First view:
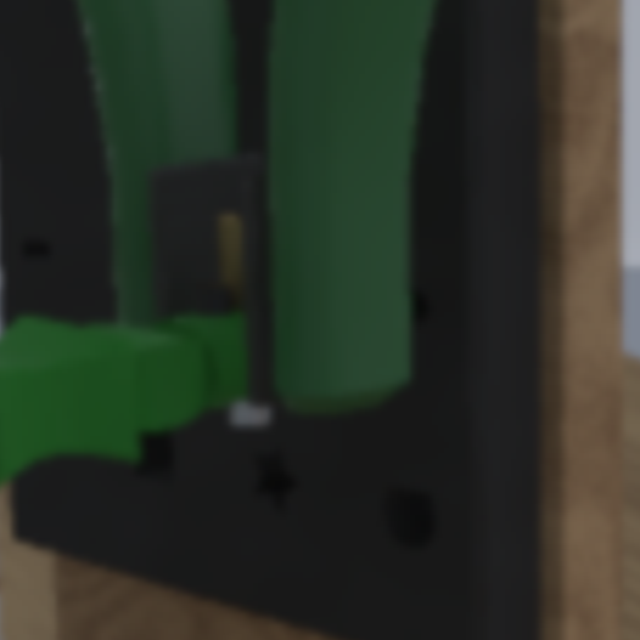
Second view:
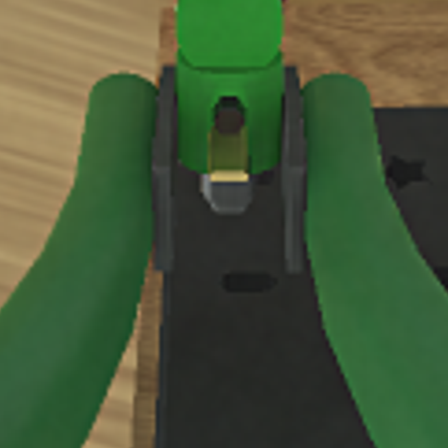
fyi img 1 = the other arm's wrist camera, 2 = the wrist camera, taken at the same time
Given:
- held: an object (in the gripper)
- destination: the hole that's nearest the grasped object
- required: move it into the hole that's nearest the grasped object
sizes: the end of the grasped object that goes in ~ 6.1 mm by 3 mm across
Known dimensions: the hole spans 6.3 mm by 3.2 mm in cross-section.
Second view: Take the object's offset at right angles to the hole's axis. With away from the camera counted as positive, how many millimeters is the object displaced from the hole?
1.3 mm
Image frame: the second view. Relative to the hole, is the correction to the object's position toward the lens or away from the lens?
Toward the lens
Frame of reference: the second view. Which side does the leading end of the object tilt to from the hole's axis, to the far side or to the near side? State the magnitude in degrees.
1 deg to the near side
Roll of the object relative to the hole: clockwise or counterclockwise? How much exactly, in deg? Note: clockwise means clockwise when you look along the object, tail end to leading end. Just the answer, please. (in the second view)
1 deg clockwise
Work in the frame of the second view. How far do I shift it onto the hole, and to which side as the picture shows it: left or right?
1.8 mm to the right
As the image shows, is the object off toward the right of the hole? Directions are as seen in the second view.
No
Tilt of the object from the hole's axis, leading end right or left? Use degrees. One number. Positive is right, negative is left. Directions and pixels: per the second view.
-1
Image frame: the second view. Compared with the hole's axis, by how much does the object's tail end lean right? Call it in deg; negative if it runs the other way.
1
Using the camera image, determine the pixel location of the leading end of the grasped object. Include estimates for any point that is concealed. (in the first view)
(346, 334)
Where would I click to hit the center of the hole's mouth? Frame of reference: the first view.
(405, 305)
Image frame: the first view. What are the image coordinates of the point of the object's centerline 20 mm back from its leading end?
(168, 368)
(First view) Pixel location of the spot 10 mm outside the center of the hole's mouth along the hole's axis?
(323, 319)
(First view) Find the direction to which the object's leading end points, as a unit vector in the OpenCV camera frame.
[0.76, -0.26, 0.60]
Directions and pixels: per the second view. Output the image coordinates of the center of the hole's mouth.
(247, 282)
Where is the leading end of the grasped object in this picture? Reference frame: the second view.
(229, 207)
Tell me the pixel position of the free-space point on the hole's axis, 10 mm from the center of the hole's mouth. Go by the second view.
(246, 205)
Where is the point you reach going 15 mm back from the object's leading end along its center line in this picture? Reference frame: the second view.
(229, 87)
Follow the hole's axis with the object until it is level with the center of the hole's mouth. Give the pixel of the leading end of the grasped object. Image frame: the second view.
(230, 274)
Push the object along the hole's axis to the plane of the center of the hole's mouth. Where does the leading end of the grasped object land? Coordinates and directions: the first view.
(419, 321)
